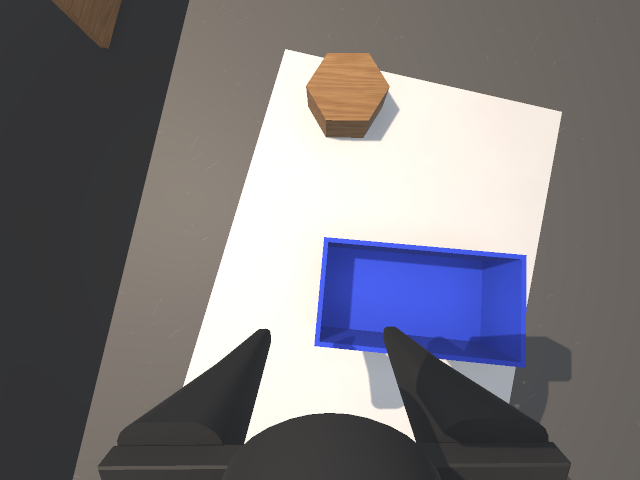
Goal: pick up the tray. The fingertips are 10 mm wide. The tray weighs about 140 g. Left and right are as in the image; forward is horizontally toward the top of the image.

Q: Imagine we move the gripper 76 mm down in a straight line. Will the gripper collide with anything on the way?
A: No.
